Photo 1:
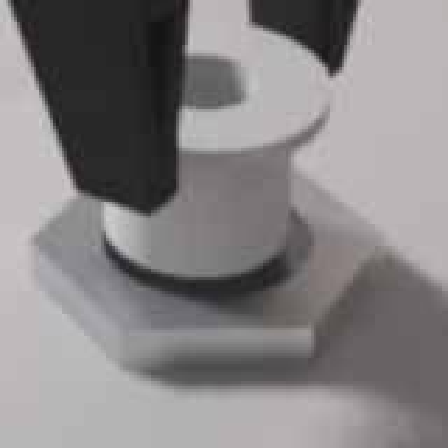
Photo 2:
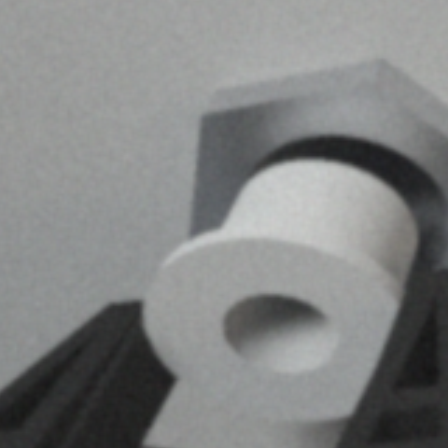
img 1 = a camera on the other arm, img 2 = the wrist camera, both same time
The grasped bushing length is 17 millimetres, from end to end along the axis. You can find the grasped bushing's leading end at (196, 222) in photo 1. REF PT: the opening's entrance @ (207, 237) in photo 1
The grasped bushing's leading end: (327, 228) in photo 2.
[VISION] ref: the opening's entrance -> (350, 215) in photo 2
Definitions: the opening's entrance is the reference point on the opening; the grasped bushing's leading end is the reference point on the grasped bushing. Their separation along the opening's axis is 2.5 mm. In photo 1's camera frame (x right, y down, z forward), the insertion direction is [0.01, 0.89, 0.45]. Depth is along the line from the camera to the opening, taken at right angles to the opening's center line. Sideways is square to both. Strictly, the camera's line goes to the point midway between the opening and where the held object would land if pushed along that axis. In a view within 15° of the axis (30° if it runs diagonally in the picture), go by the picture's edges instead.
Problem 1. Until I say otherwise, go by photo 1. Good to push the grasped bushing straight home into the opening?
Not yet. Shift the grasped bushing 0.11 cm right and 0.12 cm to the far side. Then push it straight in.
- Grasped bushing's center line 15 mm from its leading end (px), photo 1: (201, 95)
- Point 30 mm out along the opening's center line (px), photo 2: (263, 407)
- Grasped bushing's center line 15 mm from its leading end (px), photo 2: (285, 323)
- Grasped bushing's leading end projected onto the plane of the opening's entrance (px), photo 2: (333, 214)
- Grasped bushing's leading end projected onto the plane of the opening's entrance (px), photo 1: (195, 243)
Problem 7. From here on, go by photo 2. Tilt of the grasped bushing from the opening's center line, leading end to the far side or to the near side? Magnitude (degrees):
Near side, 2°
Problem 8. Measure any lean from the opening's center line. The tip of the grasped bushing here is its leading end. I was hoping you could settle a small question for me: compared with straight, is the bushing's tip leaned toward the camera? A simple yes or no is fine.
Yes
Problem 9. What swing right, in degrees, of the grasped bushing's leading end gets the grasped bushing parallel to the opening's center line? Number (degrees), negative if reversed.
1
